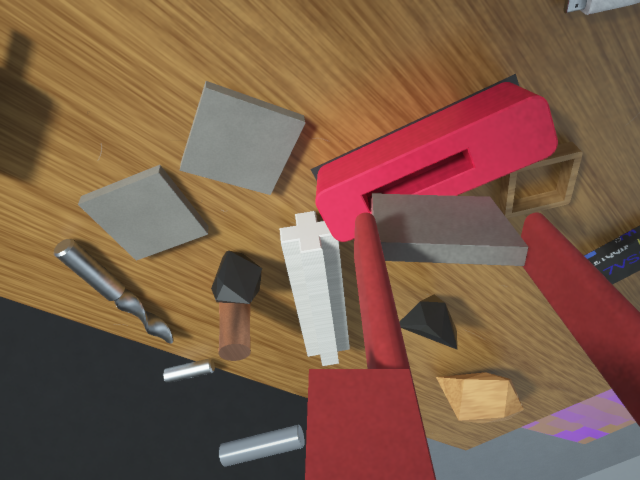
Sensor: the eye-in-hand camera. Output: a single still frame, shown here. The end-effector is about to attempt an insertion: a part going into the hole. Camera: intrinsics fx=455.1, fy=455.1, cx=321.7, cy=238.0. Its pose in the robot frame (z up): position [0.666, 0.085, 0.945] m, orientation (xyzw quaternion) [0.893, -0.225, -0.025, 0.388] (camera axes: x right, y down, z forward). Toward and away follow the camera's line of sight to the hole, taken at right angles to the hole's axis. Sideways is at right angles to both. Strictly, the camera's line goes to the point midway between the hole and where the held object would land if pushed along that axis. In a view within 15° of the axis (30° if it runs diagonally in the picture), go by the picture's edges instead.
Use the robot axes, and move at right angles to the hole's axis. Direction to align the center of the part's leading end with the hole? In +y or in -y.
+y

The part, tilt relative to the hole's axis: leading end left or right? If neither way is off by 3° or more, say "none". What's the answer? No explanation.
none

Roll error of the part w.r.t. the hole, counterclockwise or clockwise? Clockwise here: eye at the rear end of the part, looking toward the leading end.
Clockwise

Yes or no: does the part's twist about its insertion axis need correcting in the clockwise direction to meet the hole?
No

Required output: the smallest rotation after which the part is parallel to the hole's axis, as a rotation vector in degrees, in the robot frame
[4, 2, -1]

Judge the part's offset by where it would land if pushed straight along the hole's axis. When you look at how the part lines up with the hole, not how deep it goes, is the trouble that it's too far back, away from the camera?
Yes

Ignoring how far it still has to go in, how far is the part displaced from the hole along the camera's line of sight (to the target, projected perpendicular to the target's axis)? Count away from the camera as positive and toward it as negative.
+2 mm

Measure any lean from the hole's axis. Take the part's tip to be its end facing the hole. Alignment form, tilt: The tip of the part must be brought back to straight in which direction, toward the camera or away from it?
The tip must be brought back 4° toward the camera.

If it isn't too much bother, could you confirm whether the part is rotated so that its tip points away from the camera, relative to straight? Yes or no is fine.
Yes

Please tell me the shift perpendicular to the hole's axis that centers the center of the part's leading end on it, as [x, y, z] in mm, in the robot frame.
[-0.9, 1.4, -0.5]
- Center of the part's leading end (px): (429, 202)
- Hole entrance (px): (417, 182)
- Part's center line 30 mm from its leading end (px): (444, 239)
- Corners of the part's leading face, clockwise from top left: (371, 193), (489, 196), (487, 212), (371, 208)
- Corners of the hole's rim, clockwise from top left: (362, 195), (467, 149), (474, 167), (370, 212)
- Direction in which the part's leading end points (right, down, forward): [0.07, -0.42, 0.90]
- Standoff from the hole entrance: 18 mm
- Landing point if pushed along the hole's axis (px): (420, 184)
